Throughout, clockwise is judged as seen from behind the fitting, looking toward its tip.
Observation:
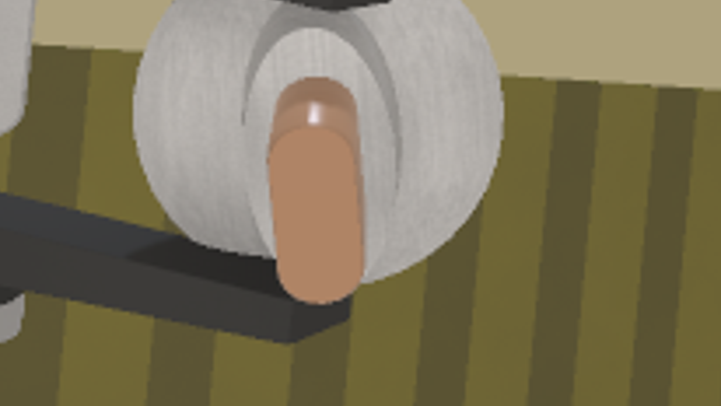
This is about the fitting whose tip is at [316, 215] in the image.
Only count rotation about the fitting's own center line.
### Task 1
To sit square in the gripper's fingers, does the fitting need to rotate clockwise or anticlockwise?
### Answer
Anticlockwise
